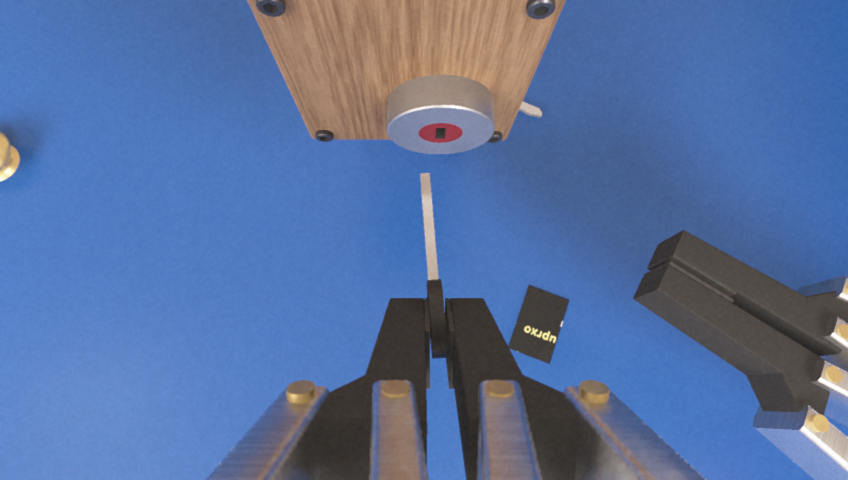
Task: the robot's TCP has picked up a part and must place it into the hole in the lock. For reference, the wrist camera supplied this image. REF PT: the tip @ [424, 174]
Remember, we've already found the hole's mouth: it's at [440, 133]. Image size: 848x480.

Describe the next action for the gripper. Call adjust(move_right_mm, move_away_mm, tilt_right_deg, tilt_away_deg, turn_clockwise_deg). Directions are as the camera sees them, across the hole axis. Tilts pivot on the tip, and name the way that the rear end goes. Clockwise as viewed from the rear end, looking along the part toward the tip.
adjust(4.5, -0.1, -4, 0, 1)
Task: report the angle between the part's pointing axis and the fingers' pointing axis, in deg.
64 degrees
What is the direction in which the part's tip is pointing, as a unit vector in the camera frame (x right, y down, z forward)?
[-0.07, -0.97, 0.24]
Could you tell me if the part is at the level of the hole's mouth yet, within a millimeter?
no
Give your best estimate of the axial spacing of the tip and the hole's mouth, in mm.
12 mm
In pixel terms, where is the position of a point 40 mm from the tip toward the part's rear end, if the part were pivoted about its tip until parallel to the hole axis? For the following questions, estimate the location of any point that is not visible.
[425, 319]
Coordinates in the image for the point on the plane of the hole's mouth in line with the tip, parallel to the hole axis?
[424, 133]
